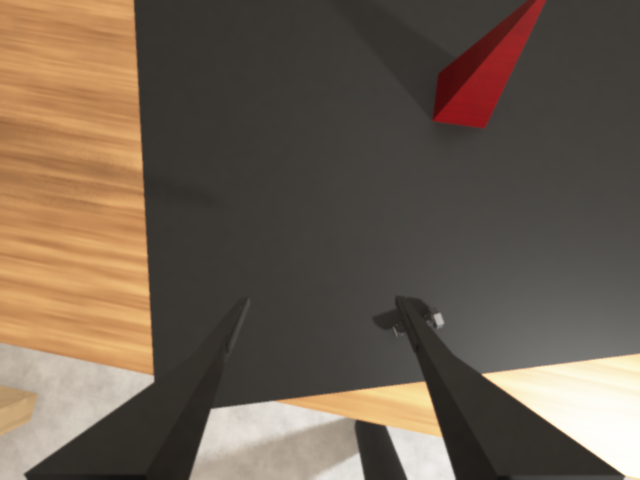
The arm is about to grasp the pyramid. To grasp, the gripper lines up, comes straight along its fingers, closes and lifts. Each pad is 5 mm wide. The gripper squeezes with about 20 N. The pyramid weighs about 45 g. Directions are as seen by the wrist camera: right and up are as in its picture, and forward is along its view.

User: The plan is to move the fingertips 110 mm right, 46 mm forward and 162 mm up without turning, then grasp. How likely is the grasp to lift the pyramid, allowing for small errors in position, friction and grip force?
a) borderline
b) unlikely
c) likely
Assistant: a
